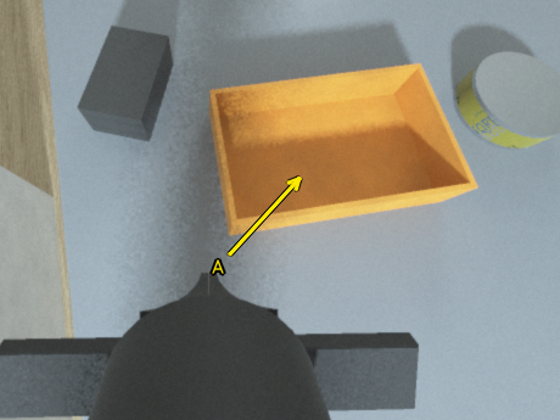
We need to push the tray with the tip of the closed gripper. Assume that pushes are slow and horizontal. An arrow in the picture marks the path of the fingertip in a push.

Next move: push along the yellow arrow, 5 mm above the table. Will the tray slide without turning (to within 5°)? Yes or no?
No
